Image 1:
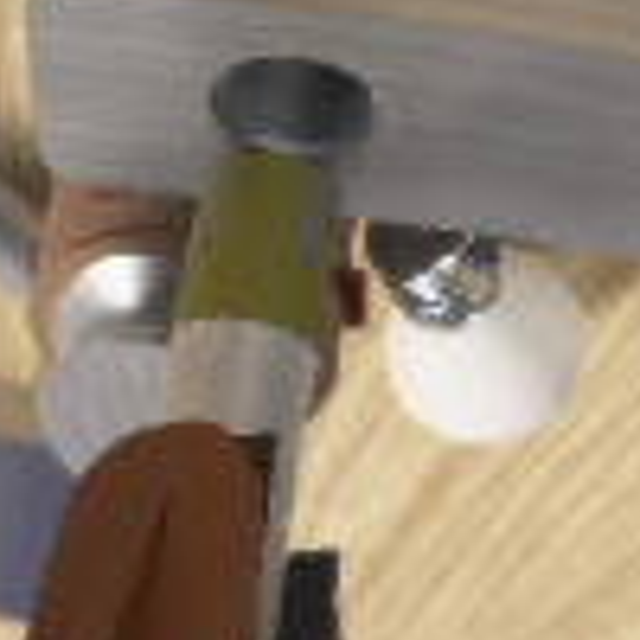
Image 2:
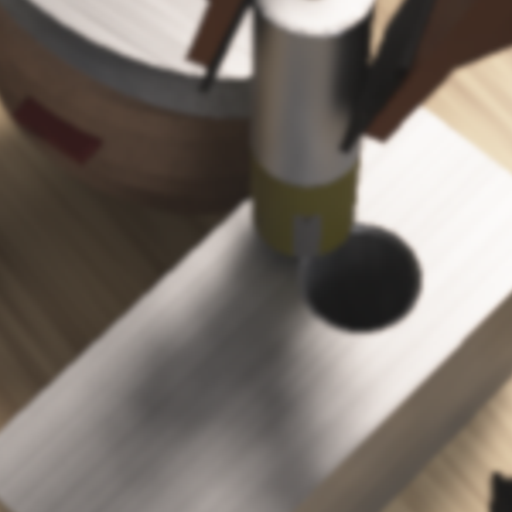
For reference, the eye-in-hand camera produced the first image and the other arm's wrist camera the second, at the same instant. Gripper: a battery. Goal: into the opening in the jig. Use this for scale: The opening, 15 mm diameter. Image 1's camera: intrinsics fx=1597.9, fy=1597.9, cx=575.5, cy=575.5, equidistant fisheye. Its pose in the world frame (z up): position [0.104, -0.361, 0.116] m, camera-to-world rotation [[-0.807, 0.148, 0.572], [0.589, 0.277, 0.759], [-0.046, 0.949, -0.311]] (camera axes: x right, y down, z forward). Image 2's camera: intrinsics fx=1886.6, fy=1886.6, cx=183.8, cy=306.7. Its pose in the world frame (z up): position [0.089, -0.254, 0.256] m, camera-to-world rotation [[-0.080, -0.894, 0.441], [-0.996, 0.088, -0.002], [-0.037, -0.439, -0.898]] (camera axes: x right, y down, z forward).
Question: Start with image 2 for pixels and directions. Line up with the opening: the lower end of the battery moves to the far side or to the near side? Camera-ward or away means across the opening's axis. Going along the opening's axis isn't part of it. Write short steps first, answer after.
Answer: Image 2: leading end at (303, 212), opening at (360, 277)
Image 1: leading end at (272, 186), opening at (295, 108)
Let g be the gap along the axis, d the offset away from image 2's camera, and s the offset to the right in image 2
s ≈ -8.2 mm
In image 2 it looks 8.0 mm out along the axis: 0.46 g + 0.89 d + 0.03 s = 8.0
In image 1 it looks 8.2 mm out along the axis: 0.83 g + 0.36 d - 0.43 s = 8.2
Solving: g = 2.1 mm, d = 8.2 mm
Answer: Near side
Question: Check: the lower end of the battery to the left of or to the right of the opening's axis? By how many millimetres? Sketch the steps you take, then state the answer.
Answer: Leading end at (303, 212), opening at (360, 277)
Gap along the axis ≈ 2.1 mm
Pushed straight in, it lands at (303, 220)
Its miss has a component of 60.9 px left
Scale that way ≈ 7.42 px/mm
Offset = 60.9 / 7.42 = 8.2 mm
Answer: 8.2 mm left
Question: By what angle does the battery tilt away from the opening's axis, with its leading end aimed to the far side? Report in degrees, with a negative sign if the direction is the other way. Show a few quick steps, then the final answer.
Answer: Leading end at (303, 212)
30 mm back along its center line: (309, 85)
If it were straight, that would be at (308, 92)
The difference has a component of 7.8 px to the far side
At about 7.0 px/mm, that's 7.8 / 7.0 = 1.1 mm
Its rear end leans asin(1.1 / 30) = 2° that way, so its leading end points to the near side
Answer: -2
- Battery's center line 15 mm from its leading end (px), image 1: (248, 318)
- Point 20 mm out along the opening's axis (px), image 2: (367, 205)
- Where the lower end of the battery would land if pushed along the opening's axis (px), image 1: (275, 169)
